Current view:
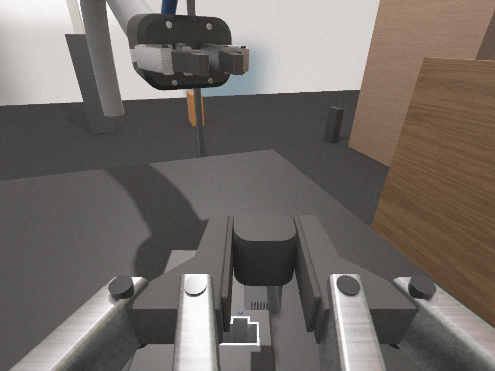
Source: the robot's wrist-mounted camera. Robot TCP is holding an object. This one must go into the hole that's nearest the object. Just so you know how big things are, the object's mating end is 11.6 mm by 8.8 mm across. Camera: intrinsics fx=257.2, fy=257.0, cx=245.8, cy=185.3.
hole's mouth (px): (240, 333)
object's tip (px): (261, 301)
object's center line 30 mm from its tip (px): (264, 233)
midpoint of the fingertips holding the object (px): (262, 231)
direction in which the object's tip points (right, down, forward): [0.00, 0.85, 0.52]
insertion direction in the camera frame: [-0.02, 0.88, 0.48]
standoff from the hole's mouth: 15 mm
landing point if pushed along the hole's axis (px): (259, 328)
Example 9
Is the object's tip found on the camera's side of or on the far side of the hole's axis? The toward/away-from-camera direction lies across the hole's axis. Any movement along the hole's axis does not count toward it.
far side
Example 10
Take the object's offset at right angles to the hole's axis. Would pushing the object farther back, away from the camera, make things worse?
Yes
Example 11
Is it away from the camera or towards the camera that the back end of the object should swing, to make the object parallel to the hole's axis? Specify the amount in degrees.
away, 2°
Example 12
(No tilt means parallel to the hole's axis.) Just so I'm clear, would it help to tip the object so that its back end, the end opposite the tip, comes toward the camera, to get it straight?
No
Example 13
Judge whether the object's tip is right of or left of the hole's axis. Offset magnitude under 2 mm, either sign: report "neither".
right
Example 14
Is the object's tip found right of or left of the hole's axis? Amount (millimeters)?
right, 7 mm
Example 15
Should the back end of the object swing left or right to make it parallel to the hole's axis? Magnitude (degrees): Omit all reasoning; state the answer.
right, 1°
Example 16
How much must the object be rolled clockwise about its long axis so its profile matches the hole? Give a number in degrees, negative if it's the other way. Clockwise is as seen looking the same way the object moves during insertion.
0
